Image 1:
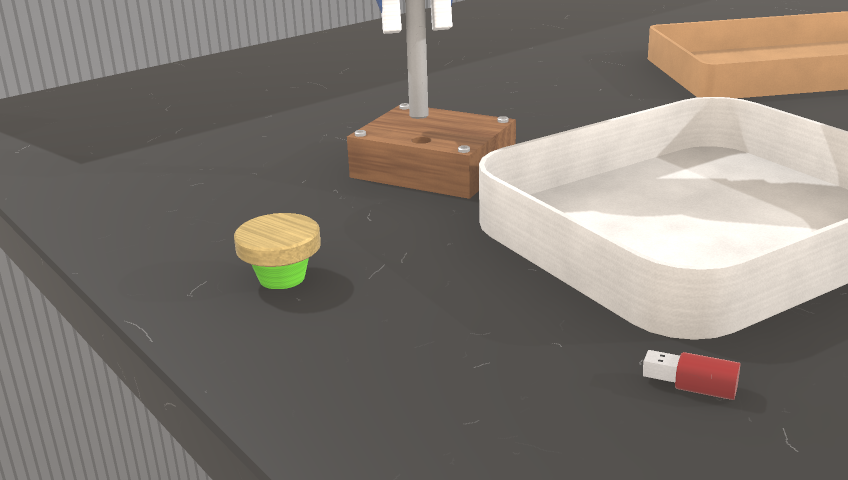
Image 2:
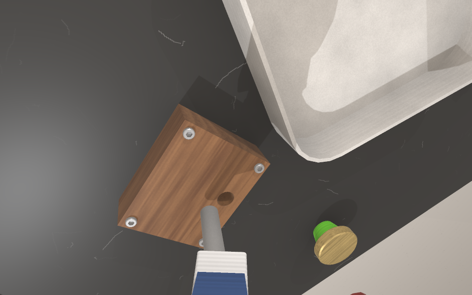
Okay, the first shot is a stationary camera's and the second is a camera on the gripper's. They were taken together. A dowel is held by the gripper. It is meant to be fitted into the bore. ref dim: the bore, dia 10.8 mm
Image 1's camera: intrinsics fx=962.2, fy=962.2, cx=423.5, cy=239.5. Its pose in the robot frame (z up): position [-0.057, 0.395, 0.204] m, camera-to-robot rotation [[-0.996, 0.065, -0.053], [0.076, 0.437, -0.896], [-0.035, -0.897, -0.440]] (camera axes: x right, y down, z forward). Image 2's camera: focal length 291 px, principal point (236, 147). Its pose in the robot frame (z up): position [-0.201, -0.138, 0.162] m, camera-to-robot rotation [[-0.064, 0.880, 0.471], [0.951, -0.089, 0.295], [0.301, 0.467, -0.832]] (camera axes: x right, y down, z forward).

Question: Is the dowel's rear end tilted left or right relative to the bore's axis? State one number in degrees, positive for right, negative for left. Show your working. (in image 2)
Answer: Tip at (209, 211)
20 mm back along its center line: (212, 236)
If it were straight, that would be at (217, 235)
The difference has a component of 4.8 px left
At about 1.92 px/mm, that's 4.8 / 1.92 = 2.5 mm
Its rear end leans asin(2.5 / 20) = 7° that way, so its tip points right
Answer: -7
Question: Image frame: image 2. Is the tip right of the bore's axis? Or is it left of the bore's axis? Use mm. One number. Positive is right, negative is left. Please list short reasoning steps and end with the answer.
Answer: Tip at (209, 211), bore at (225, 199)
Gap along the axis ≈ 8.5 mm
Pushed straight in, it lands at (205, 202)
Its miss has a component of 19.7 px left
Scale that way ≈ 1.63 px/mm
Offset = 19.7 / 1.63 = 12.1 mm
Answer: -12.1
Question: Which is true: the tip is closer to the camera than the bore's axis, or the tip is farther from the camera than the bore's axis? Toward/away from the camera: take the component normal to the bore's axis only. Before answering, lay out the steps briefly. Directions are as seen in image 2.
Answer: Image 2: tip at (209, 211), bore at (225, 199)
Image 1: tip at (419, 117), bore at (421, 139)
Let g be the gap along the axis, d the offset away from image 2's camera, and s the offset to the right in image 2
s ≈ -12.1 mm
In image 2 it looks 2.3 mm out along the axis: 0.66 g + 0.75 d + 0.04 s = 2.3
In image 1 it looks 12.4 mm out along the axis: 0.94 g - 0.13 d - 0.32 s = 12.4
Solving: g = 8.5 mm, d = -3.8 mm
Answer: Closer
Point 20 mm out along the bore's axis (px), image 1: (420, 104)
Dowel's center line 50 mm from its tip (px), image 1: (415, 24)
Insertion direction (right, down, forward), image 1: [0.04, 0.90, 0.44]
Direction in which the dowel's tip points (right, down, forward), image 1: [0.03, 0.95, 0.31]
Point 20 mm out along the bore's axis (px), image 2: (235, 220)
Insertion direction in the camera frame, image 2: [-0.30, -0.47, 0.83]
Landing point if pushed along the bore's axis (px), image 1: (419, 132)
